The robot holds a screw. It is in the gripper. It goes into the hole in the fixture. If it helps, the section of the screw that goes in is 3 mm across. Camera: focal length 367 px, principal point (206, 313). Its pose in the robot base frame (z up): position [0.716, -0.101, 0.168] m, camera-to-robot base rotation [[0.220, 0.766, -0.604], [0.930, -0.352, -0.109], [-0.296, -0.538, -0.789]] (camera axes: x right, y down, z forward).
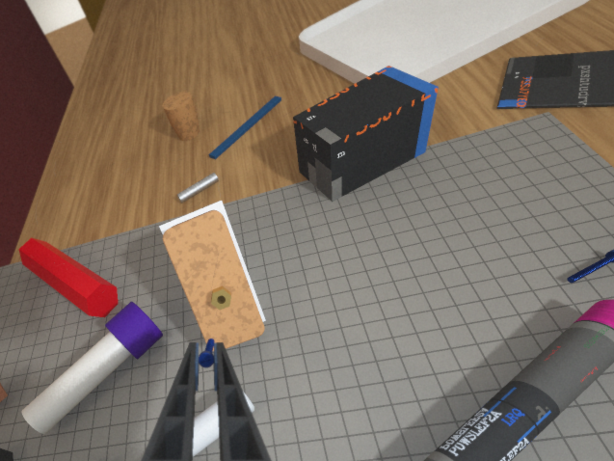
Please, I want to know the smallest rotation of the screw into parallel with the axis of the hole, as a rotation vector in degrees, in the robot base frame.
[-2, 6, 3]
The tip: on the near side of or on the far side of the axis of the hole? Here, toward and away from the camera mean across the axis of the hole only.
far side
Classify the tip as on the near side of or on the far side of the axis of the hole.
far side
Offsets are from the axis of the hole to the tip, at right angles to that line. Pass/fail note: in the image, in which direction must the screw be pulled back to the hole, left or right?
Right
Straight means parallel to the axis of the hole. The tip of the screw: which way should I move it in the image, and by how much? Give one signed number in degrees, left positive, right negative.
5°
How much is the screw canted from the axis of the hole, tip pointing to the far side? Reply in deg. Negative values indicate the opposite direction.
5
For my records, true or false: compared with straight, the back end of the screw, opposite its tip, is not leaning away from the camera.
True
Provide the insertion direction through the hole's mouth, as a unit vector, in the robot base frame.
[-0.80, 0.00, -0.60]
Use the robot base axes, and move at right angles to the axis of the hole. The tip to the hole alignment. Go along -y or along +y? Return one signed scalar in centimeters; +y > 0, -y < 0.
0.95
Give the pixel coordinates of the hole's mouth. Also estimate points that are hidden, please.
(221, 299)
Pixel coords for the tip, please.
(211, 341)
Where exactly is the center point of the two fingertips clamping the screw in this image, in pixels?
(206, 356)
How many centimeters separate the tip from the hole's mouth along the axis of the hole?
Unclear from nearly end-on: probably 0.00 to 1.70 cm. A side view would help.
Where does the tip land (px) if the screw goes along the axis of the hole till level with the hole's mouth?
(210, 330)
